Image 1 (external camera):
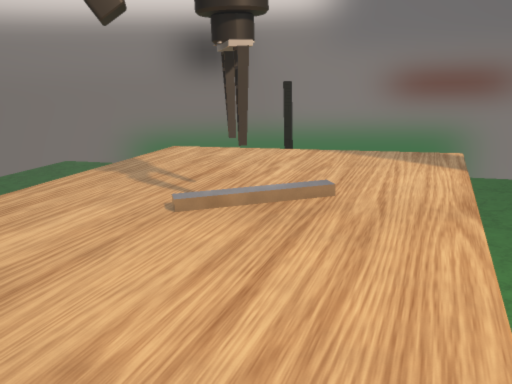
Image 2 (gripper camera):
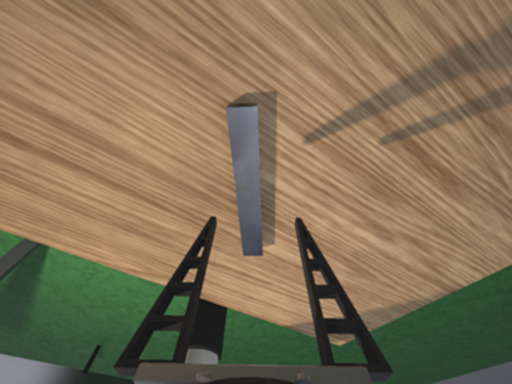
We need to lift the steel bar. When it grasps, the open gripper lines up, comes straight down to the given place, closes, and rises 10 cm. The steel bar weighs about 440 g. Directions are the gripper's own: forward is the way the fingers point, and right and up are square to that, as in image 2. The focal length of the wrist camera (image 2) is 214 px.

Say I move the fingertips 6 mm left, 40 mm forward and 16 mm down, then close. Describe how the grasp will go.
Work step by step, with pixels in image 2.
Open fingertips: (218, 205) and (281, 206)
Their height above the table: 25 mm
Way in: clear.
Between the pads: nothing. They close 11 mm short of it.
Answer: The fingers miss it, and close on air.

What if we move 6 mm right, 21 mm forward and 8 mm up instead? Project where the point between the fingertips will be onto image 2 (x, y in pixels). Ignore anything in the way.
(263, 196)

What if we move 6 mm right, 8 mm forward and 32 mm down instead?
(262, 242)

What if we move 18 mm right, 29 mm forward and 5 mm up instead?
(277, 193)

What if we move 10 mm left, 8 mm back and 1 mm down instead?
(241, 229)

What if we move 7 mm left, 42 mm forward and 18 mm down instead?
(248, 205)

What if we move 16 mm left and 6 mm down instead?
(235, 226)

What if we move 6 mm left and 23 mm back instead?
(246, 243)
